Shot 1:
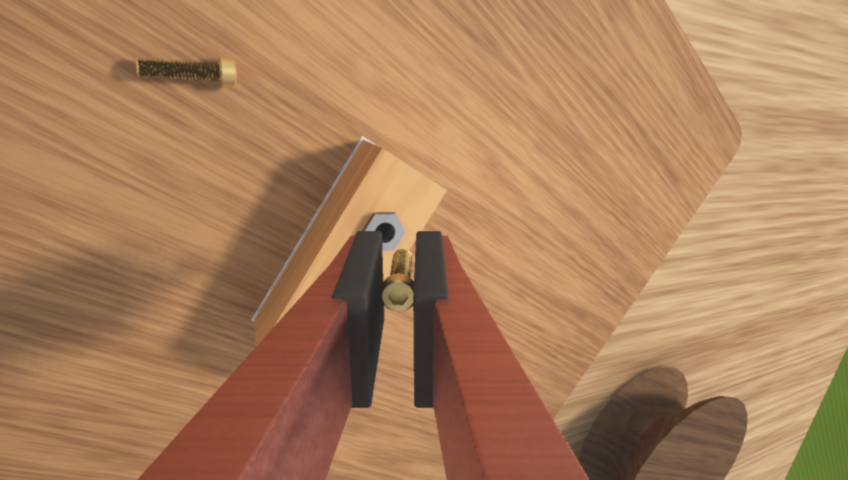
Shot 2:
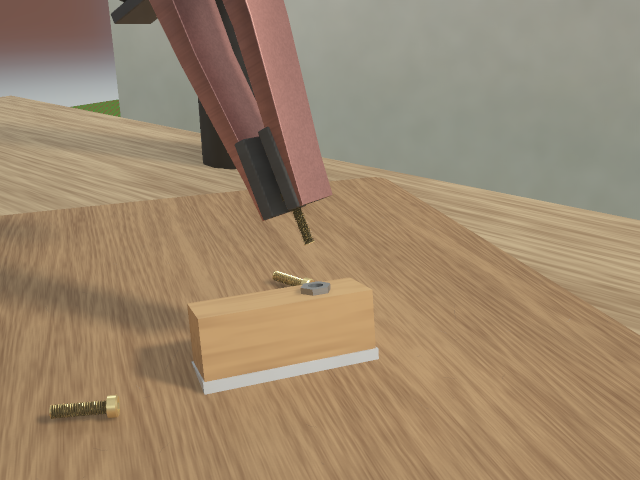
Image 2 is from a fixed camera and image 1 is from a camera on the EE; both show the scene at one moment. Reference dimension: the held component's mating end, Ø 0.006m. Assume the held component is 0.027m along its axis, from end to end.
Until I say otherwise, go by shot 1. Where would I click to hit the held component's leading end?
[402, 257]

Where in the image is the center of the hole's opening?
[385, 232]

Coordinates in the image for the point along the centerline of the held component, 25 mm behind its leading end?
[398, 293]

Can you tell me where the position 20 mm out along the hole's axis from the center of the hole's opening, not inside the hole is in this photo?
[402, 250]

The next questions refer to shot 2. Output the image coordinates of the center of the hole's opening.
[315, 285]

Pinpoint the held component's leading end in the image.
[309, 243]

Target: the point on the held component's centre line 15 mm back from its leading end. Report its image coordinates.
[298, 213]

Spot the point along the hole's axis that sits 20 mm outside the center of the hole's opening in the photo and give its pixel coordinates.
[312, 244]

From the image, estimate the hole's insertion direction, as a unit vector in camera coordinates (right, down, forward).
[0.07, 0.98, 0.19]

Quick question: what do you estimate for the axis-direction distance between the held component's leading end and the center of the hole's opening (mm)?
21 mm

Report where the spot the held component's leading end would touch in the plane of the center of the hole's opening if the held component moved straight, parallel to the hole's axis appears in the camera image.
[312, 286]

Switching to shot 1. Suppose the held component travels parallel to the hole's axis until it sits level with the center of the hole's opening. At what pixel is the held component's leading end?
[384, 238]

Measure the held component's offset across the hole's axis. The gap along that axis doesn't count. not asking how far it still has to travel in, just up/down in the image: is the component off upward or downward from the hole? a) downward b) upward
a

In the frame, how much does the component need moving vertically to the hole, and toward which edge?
2 mm, toward the top edge

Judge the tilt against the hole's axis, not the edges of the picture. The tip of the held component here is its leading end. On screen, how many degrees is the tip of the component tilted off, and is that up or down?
3°, up

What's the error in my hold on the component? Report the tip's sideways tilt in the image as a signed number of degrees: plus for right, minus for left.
19°

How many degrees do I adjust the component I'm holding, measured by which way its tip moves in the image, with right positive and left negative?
-19°

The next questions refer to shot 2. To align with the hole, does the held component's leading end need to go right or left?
right

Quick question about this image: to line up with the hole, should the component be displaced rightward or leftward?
It should be displaced rightward.
